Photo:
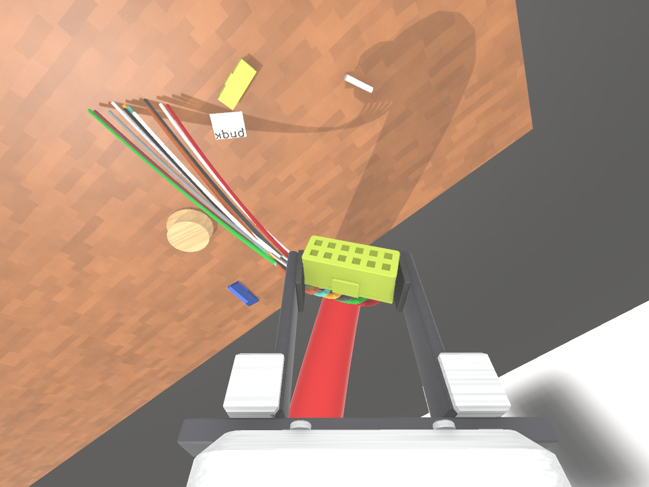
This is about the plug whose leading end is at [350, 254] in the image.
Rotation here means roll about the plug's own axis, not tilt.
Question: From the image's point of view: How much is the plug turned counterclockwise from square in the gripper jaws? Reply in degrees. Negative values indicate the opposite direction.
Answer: -17
